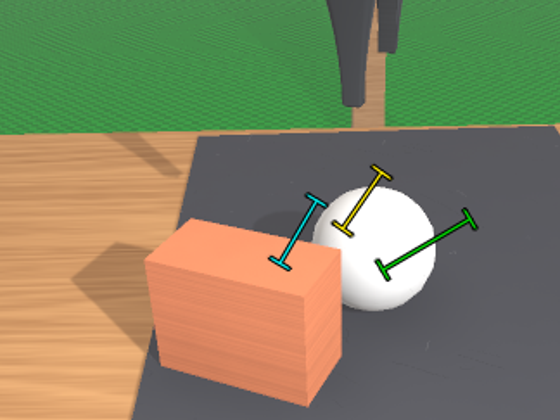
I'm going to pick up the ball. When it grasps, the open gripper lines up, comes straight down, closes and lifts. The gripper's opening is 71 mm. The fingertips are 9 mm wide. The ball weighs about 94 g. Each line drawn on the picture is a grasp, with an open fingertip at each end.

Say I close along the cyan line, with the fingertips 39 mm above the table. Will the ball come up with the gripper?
No
